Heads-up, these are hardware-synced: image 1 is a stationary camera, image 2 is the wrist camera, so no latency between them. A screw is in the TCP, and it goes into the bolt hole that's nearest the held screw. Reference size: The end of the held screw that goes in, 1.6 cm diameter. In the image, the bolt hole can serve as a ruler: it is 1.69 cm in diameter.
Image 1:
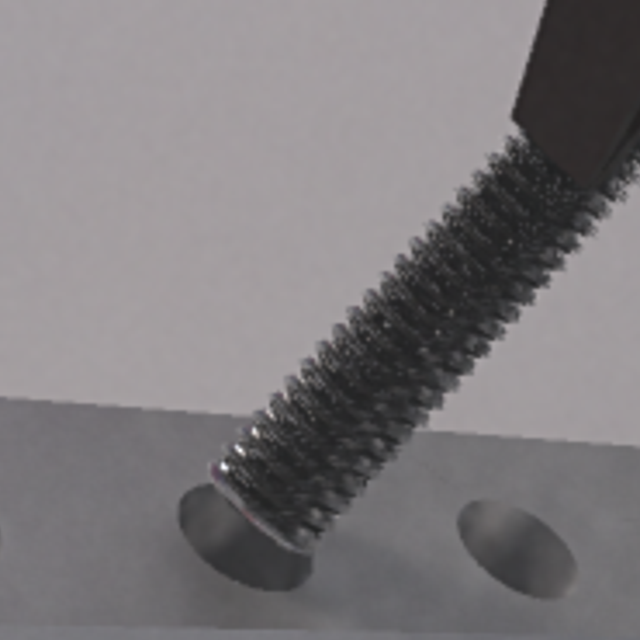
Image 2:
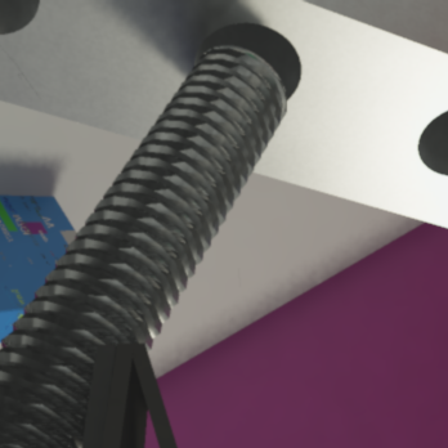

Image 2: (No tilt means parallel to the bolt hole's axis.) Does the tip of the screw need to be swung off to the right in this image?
No.

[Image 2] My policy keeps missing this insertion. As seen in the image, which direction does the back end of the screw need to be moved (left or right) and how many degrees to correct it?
Right, 21.8 degrees

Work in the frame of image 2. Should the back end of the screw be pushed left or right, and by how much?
Right, 21.8°

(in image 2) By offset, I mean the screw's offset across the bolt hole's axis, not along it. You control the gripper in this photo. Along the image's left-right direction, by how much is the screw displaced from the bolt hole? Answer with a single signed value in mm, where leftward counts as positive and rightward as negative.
+0.8 mm

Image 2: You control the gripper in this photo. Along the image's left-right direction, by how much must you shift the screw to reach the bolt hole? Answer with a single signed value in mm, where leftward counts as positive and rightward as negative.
-0.8 mm

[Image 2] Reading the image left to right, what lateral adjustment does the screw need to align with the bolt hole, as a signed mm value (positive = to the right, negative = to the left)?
+0.8 mm

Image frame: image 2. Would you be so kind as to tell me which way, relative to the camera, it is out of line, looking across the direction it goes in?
Away from the camera

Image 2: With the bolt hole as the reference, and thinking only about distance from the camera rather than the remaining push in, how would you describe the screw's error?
Further from the camera than the target

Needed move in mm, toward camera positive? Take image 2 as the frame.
1.0 mm
